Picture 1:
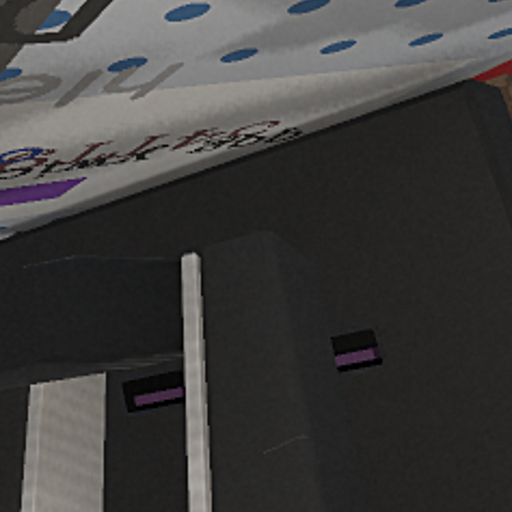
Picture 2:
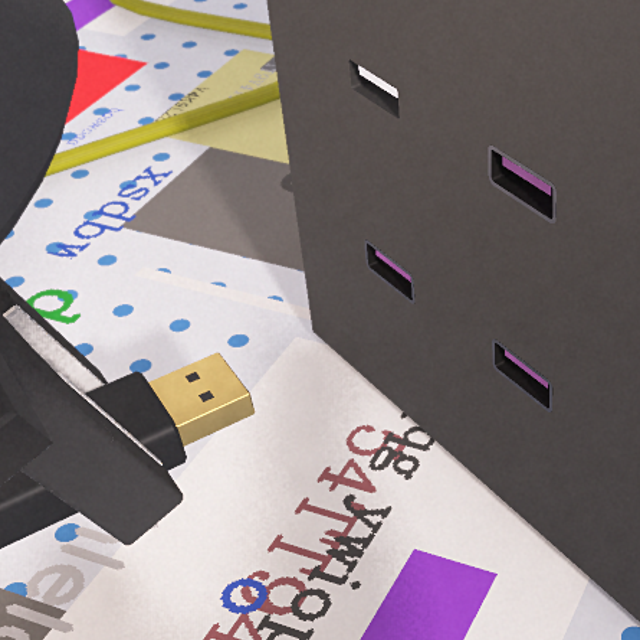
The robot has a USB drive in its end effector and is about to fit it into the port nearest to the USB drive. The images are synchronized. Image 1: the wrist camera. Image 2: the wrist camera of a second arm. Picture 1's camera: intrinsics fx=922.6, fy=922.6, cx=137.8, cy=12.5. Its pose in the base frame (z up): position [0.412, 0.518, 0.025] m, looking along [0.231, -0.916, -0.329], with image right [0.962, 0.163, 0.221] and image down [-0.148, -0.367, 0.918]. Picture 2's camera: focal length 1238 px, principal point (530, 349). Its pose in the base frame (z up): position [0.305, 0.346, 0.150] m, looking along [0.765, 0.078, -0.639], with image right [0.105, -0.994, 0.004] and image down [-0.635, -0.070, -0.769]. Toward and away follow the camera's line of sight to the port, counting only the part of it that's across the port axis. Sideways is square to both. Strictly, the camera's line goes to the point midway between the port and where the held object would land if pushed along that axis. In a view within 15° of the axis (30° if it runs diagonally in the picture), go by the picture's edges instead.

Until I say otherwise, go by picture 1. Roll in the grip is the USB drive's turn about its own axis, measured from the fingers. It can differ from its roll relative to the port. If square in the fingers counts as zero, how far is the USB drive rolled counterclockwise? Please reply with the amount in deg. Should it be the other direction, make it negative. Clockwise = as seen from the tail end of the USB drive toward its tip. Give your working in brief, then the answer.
Across its tip, its midline runs from (229, 291) to (237, 330)
Square in the fingers, that would run from (229, 291) to (237, 330)
So it's rolled about 0°
Final answer: 0
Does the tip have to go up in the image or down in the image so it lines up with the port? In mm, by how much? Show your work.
Tip at (233, 311), port at (338, 354)
Gap along the axis ≈ 28.3 mm
Pushed straight in, it lands at (330, 289)
Its miss has a component of 64.5 px up in the image
Scale that way ≈ 7.46 px/mm
Offset = 64.5 / 7.46 = 8.6 mm
Final answer: down, 8.6 mm
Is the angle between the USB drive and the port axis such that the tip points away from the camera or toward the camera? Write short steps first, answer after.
Tip at (233, 311)
30 mm back along its center line: (97, 321)
If it were straight, that would be at (74, 346)
The difference has a component of 26.9 px toward the camera
At about 8.36 px/mm, that's 26.9 / 8.36 = 3.2 mm
Its tail end leans asin(3.2 / 30) = 6° that way, so its tip points away from the camera
Final answer: away
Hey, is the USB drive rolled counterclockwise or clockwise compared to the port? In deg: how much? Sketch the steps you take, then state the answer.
Across its tip, its midline runs from (229, 291) to (237, 330)
Matched to the port, that would run from (229, 291) to (237, 330)
So it's rolled about 0°
Final answer: 0 deg
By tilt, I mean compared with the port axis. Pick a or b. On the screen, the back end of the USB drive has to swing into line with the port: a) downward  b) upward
a
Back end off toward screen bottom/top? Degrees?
Toward screen top, 3°
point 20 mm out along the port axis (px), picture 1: (273, 377)
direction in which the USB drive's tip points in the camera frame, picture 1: [0.51, 0.24, 0.83]
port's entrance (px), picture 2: (389, 271)
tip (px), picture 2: (237, 382)
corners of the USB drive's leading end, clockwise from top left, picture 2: (218, 350), (250, 392), (256, 414), (224, 372)
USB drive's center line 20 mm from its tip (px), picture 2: (112, 437)
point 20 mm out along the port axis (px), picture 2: (281, 321)
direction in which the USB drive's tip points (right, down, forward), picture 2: [0.83, -0.40, 0.40]
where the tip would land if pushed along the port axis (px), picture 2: (387, 309)
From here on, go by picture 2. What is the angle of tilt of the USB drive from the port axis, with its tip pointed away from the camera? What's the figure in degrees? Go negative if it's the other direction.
-7
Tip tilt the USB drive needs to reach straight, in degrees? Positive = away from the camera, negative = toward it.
+7°
